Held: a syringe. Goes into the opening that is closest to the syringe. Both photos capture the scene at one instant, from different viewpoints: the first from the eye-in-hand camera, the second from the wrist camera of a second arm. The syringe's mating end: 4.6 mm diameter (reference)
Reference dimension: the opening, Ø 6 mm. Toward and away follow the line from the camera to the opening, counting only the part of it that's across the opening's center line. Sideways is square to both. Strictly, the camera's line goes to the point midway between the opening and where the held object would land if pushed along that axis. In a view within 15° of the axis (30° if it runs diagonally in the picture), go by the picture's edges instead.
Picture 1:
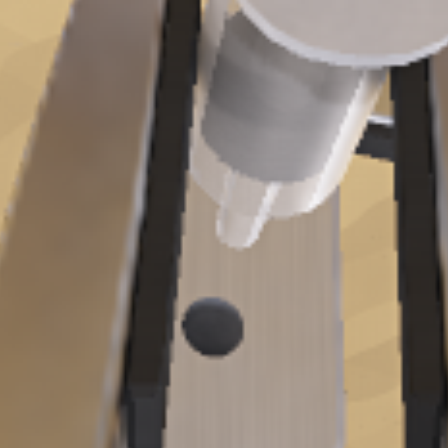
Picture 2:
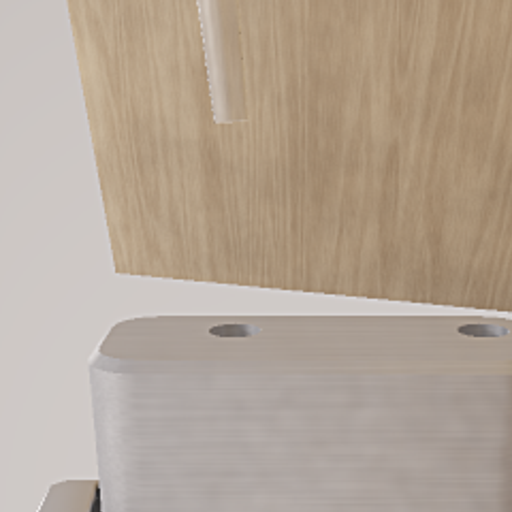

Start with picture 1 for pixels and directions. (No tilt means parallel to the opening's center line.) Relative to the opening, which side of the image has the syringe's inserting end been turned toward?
Right
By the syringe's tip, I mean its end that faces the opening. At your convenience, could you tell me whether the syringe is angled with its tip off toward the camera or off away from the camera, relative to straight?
Away
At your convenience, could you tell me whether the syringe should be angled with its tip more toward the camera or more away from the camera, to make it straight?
Toward
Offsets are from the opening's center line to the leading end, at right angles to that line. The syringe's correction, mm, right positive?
2.4 mm
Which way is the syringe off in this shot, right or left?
It's off to the left.
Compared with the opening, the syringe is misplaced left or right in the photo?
Left
